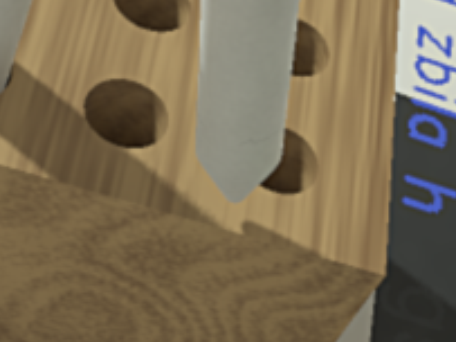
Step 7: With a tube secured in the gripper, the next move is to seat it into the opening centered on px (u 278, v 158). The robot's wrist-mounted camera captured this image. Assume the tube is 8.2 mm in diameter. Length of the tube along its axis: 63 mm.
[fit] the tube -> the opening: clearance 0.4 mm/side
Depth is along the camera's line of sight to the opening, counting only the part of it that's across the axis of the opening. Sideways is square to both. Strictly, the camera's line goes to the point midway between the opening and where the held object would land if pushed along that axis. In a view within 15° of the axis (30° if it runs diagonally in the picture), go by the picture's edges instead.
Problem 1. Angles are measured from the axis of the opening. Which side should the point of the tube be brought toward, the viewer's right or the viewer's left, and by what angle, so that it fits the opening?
The viewer's left, 14°

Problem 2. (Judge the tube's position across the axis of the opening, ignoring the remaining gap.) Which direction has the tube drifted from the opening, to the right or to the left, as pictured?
It has drifted to the left.

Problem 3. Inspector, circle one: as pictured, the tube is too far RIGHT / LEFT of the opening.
Left

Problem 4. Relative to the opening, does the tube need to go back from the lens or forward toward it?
Back from the lens, 9.2 mm.

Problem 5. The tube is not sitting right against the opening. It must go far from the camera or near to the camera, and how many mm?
Far from the camera, by 9.2 mm.
